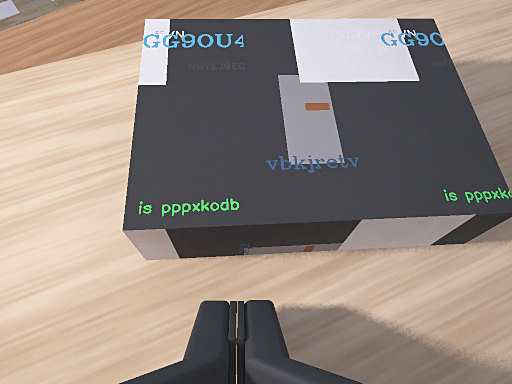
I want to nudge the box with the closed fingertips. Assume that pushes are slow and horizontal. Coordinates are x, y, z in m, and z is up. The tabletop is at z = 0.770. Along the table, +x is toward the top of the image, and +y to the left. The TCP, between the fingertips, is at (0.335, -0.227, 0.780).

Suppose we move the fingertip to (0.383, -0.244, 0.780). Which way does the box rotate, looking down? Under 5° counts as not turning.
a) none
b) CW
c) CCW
a

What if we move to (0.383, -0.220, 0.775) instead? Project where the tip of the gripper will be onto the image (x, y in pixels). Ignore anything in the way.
(222, 196)

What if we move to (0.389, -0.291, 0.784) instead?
(401, 178)

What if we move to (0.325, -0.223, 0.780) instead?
(223, 353)

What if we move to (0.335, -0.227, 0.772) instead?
(236, 324)
